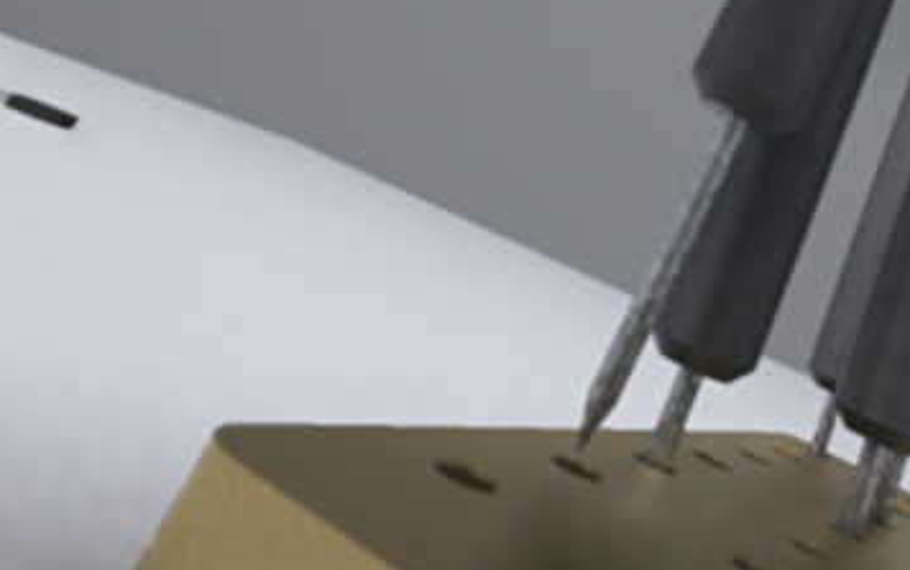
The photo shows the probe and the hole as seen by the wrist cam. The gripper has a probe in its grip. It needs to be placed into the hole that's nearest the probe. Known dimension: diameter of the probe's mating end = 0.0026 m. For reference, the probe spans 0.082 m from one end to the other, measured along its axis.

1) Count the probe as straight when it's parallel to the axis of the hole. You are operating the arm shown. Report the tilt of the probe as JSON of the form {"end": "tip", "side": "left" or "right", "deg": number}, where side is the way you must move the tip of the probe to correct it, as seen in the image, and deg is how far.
{"end": "tip", "side": "right", "deg": 2}

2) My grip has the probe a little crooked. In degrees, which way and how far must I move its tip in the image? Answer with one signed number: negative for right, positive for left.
-2°

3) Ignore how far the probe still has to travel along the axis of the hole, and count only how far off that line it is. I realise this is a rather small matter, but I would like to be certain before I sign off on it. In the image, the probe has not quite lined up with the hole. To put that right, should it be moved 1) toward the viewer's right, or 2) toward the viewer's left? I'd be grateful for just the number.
1

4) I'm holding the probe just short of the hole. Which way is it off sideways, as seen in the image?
Left.

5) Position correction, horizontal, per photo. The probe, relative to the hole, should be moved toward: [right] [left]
Right
